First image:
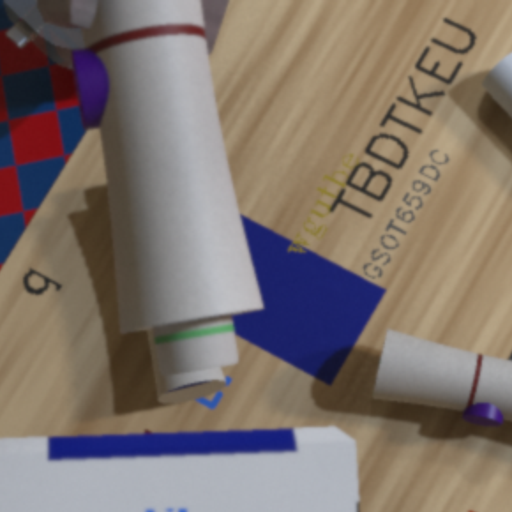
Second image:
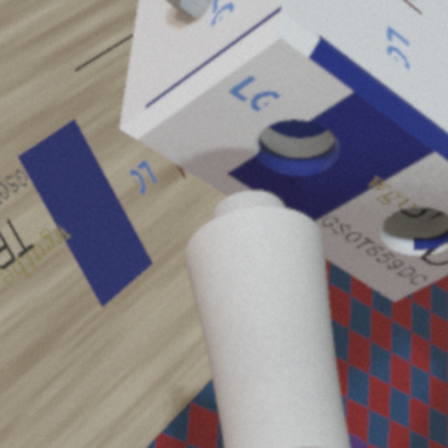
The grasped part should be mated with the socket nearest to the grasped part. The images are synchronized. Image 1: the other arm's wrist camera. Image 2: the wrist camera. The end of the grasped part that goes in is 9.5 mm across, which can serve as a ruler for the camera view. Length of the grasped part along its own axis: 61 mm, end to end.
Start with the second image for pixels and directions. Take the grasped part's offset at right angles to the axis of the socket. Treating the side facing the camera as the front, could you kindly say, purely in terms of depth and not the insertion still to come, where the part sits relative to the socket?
Behind it

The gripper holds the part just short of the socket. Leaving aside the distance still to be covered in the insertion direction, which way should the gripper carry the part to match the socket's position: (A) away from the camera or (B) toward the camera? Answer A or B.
B

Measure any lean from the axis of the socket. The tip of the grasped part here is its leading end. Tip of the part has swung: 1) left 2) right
1

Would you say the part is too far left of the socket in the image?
Yes
